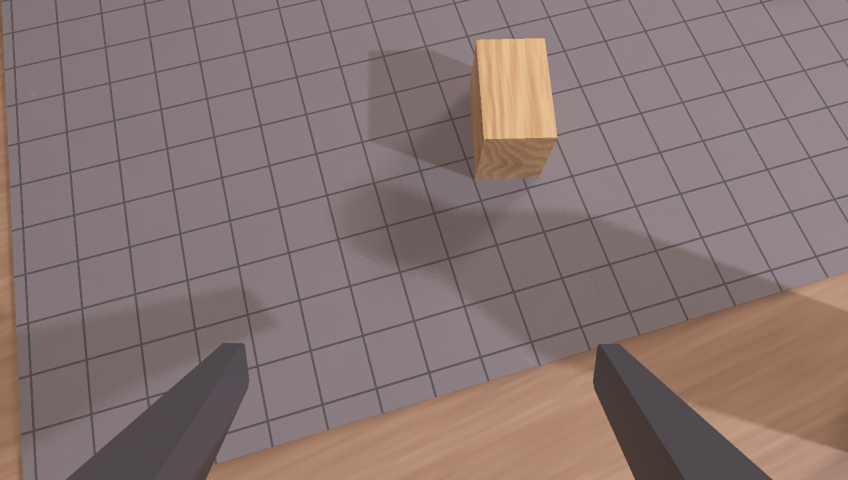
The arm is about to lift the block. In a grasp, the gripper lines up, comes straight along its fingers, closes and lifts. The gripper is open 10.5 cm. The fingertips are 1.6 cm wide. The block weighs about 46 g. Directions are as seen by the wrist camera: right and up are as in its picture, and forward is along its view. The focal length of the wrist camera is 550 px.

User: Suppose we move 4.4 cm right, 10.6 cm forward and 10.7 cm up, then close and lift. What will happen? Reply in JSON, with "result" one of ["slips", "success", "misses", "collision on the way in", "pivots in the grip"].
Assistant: {"result": "success"}

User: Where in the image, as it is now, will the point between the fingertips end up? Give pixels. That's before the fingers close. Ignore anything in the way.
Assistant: (510, 97)

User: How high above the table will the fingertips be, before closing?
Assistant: 2.9 cm

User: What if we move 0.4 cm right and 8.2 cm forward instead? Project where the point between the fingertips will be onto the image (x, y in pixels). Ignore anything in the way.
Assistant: (431, 322)

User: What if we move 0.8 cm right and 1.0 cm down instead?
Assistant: (449, 394)

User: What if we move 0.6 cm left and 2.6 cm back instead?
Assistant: (398, 385)

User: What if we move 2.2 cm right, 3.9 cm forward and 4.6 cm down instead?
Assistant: (480, 464)

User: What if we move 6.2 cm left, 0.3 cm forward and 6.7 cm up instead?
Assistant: (219, 143)

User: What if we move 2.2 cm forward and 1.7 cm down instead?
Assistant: (421, 399)

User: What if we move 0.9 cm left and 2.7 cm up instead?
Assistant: (391, 272)

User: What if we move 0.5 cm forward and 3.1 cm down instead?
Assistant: (421, 457)
